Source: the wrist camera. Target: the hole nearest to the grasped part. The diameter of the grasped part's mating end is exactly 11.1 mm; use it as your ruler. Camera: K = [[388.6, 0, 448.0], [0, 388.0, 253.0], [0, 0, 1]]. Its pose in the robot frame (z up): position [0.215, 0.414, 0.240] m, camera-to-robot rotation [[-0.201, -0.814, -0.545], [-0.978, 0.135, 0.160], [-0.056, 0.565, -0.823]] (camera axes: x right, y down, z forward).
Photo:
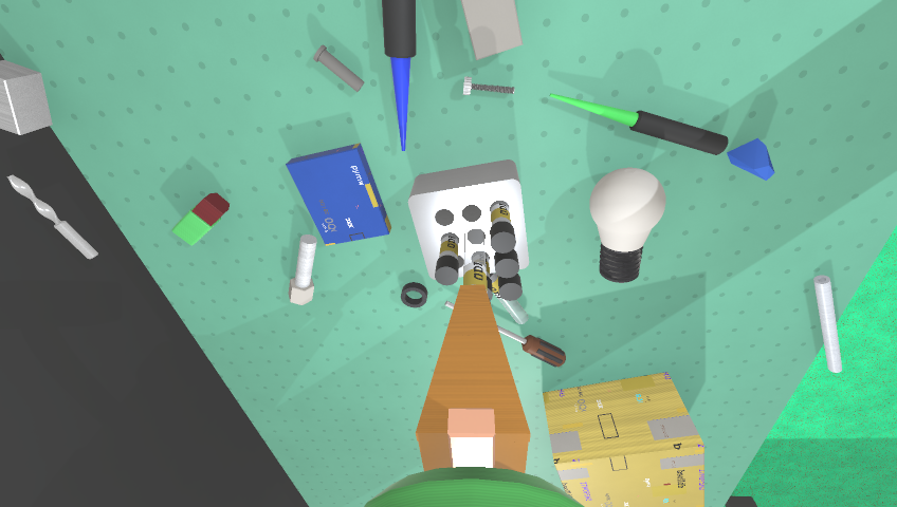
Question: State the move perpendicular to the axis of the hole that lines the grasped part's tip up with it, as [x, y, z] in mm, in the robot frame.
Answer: [0.3, 1.4, 0.0]
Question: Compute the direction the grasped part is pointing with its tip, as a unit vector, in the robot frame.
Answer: [0.02, 0.01, -1.00]
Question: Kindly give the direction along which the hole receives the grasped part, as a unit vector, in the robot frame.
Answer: [0.00, 0.00, -1.00]
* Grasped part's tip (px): (474, 234)
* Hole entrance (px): (471, 213)
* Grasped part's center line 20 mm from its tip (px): (474, 255)
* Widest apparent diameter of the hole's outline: 20 px
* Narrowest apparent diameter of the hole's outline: 17 px
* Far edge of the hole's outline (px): (471, 221)
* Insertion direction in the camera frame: [0.06, -0.56, 0.82]
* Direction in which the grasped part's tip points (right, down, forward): [0.04, -0.58, 0.81]
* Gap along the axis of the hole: 24.5 mm
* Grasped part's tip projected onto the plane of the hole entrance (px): (474, 213)
